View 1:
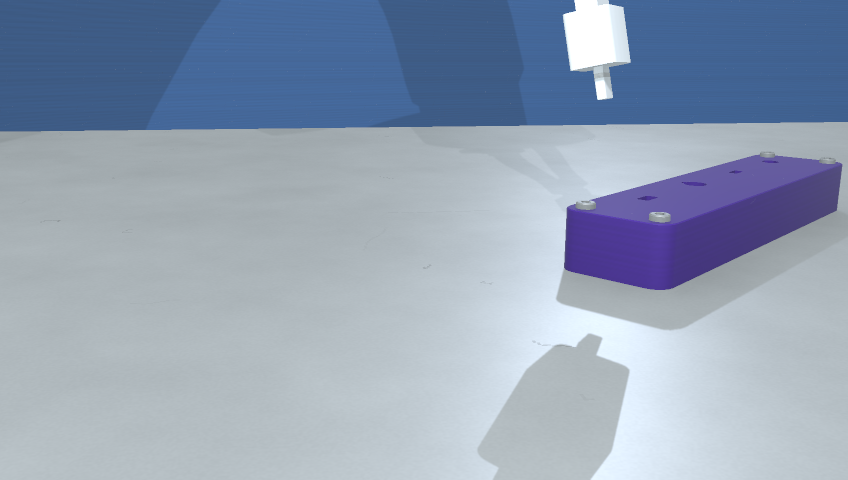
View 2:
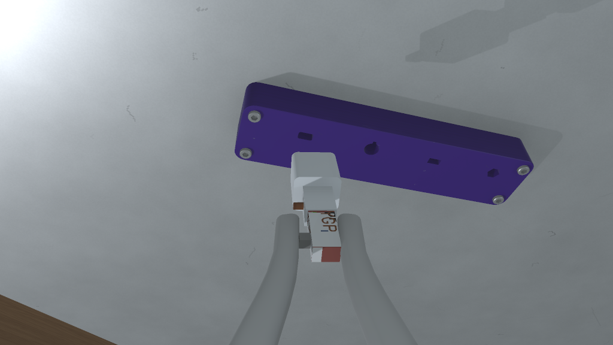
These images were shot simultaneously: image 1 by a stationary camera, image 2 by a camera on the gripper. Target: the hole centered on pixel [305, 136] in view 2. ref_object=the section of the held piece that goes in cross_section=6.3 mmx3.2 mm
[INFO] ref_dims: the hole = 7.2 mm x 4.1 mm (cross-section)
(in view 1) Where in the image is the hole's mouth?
x=647, y=198
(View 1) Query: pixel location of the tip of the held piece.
x=605, y=99
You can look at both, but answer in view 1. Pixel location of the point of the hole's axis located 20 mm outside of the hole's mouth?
x=651, y=133
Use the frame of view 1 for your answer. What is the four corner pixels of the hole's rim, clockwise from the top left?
x=635, y=198, x=647, y=195, x=658, y=197, x=647, y=200
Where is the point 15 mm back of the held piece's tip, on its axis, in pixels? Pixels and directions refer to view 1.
x=598, y=50
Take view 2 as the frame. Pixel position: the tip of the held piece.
x=310, y=155
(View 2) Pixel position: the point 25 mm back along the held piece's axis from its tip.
x=316, y=190
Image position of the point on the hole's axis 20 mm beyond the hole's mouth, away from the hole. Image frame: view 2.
x=306, y=165
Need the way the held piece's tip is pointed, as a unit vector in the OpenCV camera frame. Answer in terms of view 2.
[-0.07, -0.55, 0.83]
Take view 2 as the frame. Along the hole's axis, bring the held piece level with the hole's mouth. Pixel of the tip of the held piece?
x=309, y=110
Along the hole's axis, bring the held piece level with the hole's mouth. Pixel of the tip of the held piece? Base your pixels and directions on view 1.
x=600, y=192
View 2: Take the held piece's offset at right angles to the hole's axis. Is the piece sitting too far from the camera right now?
No
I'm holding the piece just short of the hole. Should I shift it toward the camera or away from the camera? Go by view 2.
I should shift it away from the camera.
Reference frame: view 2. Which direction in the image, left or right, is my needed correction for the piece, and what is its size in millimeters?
Left, 2.0 mm
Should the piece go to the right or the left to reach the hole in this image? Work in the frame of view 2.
The left
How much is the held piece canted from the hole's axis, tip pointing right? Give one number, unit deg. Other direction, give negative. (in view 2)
-4
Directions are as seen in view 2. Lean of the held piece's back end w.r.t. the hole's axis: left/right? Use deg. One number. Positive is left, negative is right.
-4
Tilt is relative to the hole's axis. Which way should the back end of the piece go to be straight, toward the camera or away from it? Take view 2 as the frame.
Away from the camera, by 12°.
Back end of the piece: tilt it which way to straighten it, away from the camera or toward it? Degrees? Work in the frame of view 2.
Away from the camera, 12°
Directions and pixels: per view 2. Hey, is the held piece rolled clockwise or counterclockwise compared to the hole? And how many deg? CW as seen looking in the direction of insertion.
11° counterclockwise
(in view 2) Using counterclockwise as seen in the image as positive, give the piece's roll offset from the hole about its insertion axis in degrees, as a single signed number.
11
